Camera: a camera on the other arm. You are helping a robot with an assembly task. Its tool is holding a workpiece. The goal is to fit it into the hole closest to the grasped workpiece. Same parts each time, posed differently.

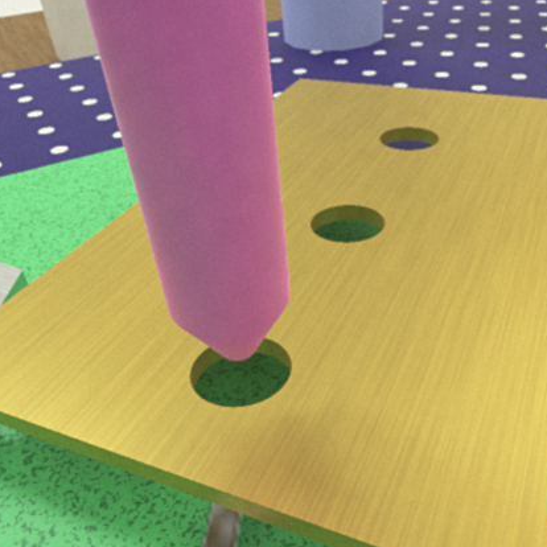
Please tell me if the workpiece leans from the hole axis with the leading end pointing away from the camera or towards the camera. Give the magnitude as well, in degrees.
2° away
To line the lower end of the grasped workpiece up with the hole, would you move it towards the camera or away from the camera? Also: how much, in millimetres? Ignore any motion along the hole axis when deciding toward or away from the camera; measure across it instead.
9.6 mm away
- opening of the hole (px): (240, 369)
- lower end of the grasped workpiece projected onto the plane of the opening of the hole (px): (247, 400)
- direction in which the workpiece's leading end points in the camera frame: [0.04, 0.75, 0.65]
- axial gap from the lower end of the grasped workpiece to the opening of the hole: 14.4 mm

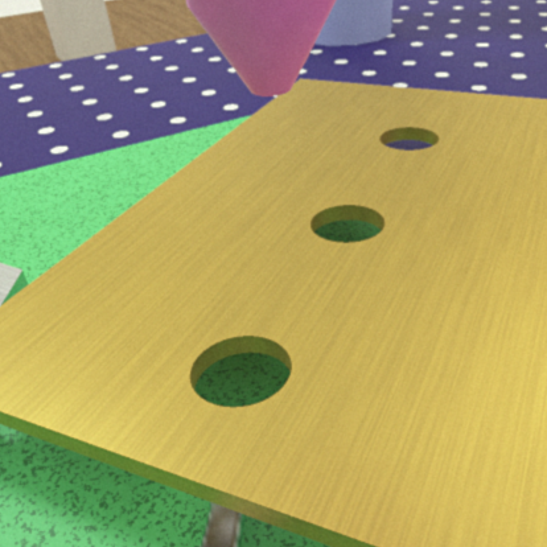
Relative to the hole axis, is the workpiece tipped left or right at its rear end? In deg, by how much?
0°
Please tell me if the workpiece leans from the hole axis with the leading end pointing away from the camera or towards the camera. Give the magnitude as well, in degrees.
2° away
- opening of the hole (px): (240, 369)
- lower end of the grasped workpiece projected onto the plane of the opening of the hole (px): (296, 363)
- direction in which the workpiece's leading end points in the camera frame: [0.04, 0.75, 0.66]
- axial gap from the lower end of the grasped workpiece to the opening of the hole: 59.4 mm

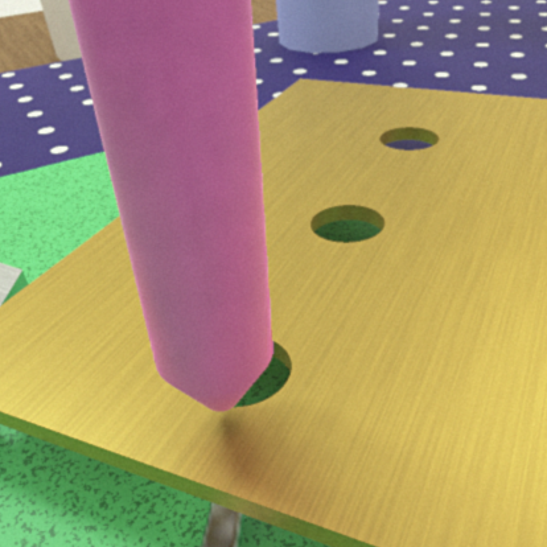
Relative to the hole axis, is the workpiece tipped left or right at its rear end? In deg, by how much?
3° right
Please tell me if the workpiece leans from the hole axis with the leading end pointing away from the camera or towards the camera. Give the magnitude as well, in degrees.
1° away
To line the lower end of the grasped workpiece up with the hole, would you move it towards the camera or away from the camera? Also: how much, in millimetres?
11.7 mm away
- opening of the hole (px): (240, 369)
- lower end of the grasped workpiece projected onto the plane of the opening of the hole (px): (224, 413)
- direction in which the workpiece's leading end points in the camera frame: [0.00, 0.78, 0.63]
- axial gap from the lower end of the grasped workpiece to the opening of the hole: 4.0 mm

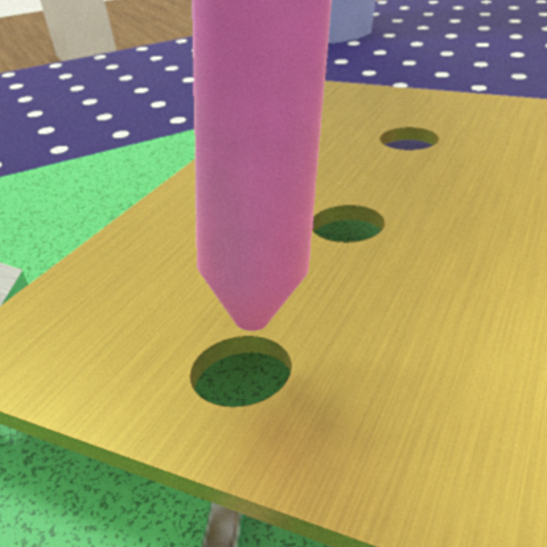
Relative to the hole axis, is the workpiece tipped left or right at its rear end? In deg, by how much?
9° right
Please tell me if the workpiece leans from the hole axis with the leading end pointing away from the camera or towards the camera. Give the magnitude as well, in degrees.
8° towards
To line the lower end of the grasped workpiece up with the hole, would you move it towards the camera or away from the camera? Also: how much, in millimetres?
0.8 mm away
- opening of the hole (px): (240, 369)
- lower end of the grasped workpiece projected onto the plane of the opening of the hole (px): (258, 368)
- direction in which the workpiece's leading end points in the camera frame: [-0.08, 0.87, 0.49]
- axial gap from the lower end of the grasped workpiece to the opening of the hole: 13.1 mm

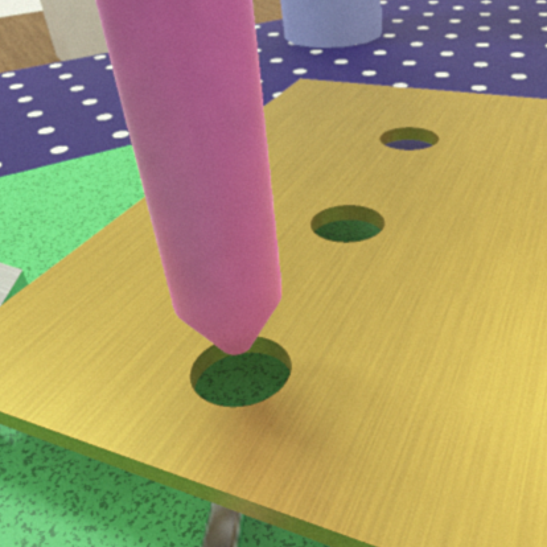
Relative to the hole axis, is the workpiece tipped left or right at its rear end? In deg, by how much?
0°
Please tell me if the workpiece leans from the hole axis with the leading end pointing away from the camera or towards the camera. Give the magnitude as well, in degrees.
0°
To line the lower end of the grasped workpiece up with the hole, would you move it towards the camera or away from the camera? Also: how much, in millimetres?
0.0 mm
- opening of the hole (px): (240, 369)
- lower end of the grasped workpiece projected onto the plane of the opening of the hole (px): (240, 369)
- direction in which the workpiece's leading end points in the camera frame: [0.05, 0.78, 0.63]
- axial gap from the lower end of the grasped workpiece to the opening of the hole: 7.3 mm

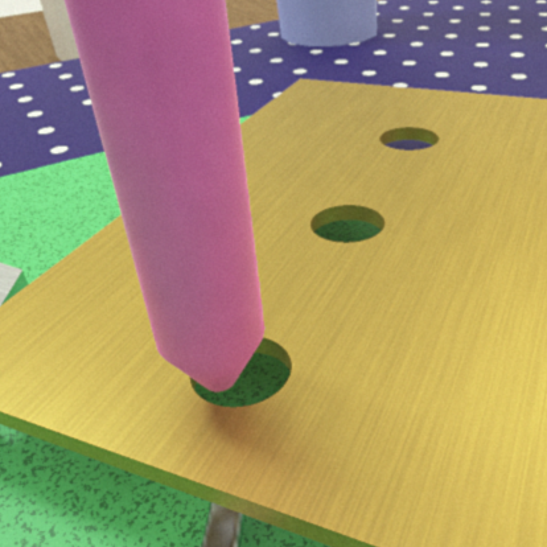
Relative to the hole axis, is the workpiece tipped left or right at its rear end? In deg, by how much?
1° right
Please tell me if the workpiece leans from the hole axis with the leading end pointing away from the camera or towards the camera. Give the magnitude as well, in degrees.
2° towards
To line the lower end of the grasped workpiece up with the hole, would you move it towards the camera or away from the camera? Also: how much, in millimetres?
3.3 mm away
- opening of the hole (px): (240, 369)
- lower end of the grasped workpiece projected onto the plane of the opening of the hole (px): (220, 384)
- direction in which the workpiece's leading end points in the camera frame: [0.05, 0.80, 0.60]
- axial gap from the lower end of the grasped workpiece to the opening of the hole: 1.0 mm

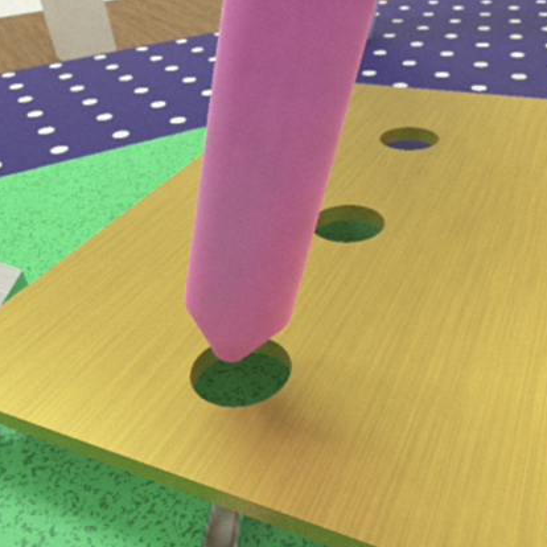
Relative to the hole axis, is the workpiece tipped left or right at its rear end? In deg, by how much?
16° right
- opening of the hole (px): (240, 369)
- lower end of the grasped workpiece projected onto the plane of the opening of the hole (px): (232, 370)
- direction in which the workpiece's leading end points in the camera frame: [-0.23, 0.78, 0.58]
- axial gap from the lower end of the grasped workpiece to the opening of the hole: 5.6 mm

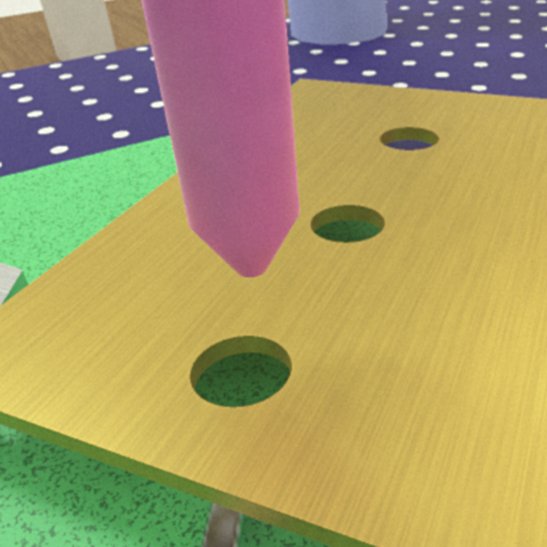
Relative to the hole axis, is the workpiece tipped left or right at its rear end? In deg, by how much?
0°
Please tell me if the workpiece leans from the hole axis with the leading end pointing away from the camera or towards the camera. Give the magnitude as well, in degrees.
0°
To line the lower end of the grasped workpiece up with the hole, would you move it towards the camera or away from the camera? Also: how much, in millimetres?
7.1 mm towards
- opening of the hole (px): (240, 369)
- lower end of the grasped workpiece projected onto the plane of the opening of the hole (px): (262, 344)
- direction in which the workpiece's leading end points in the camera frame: [0.05, 0.78, 0.63]
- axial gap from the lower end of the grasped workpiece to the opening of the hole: 21.0 mm
